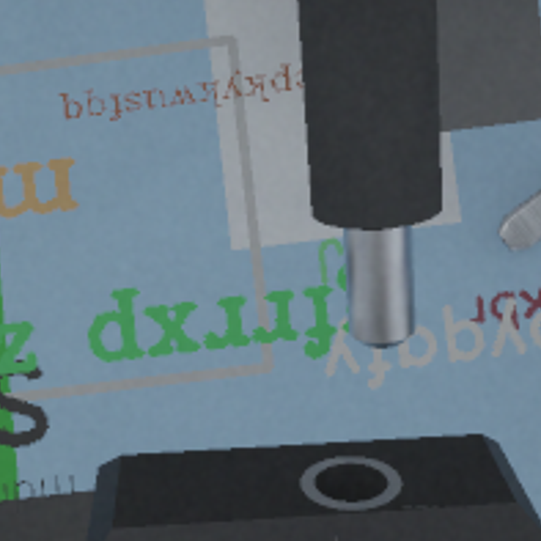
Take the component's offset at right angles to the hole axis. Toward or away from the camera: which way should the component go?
Toward the camera
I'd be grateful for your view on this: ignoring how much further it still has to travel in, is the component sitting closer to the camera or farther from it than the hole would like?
farther
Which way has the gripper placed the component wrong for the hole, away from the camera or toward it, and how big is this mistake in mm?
Away from the camera, 3 mm.
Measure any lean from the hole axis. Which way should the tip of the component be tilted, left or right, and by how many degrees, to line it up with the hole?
Left, 3 degrees
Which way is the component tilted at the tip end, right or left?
Right
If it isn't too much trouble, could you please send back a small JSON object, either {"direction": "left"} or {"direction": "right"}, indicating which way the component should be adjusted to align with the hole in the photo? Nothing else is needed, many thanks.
{"direction": "left"}
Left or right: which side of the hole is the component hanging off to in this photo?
right
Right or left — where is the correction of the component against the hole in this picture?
Left
